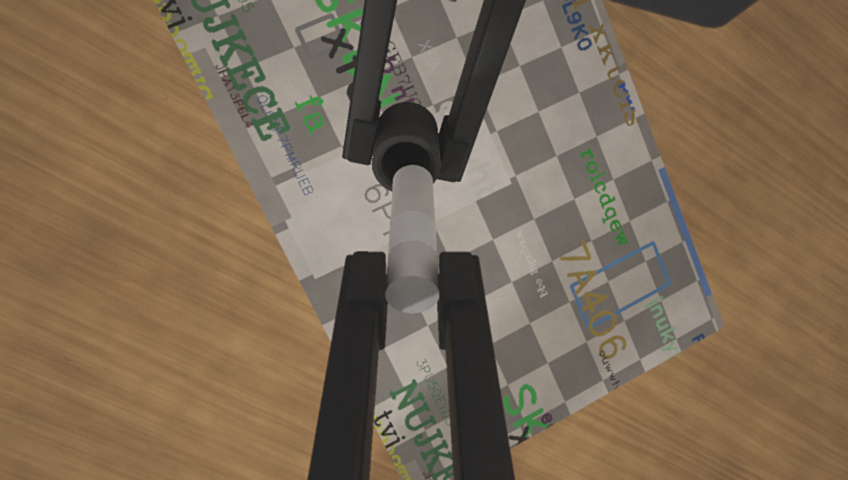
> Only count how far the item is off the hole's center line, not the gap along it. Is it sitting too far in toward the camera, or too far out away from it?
Too far out away from it

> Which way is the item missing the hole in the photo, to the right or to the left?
It's missing it to the right.

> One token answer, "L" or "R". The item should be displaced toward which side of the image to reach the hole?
L

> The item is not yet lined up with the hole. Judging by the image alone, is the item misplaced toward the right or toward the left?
Toward the right
